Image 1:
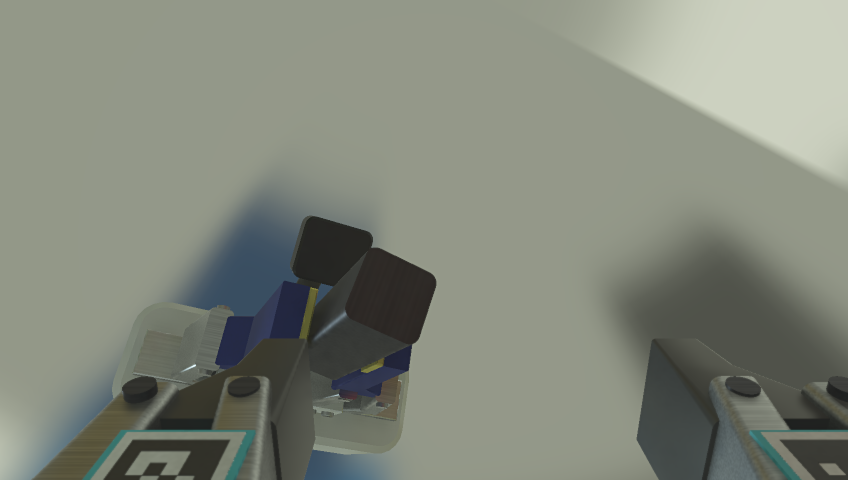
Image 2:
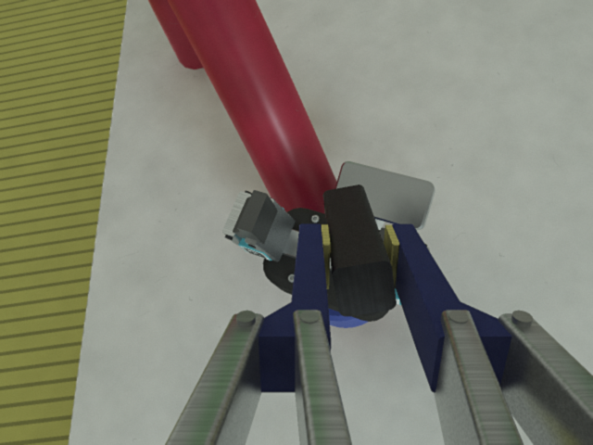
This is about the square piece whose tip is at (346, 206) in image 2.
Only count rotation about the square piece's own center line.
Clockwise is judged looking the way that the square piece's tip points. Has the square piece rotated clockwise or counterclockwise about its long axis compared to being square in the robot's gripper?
counterclockwise

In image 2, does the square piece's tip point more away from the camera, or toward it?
away

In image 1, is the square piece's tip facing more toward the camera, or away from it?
toward

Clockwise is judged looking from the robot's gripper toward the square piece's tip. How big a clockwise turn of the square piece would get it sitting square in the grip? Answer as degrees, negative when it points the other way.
+11

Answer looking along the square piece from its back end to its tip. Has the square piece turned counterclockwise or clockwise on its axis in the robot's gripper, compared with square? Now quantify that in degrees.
11 degrees counterclockwise
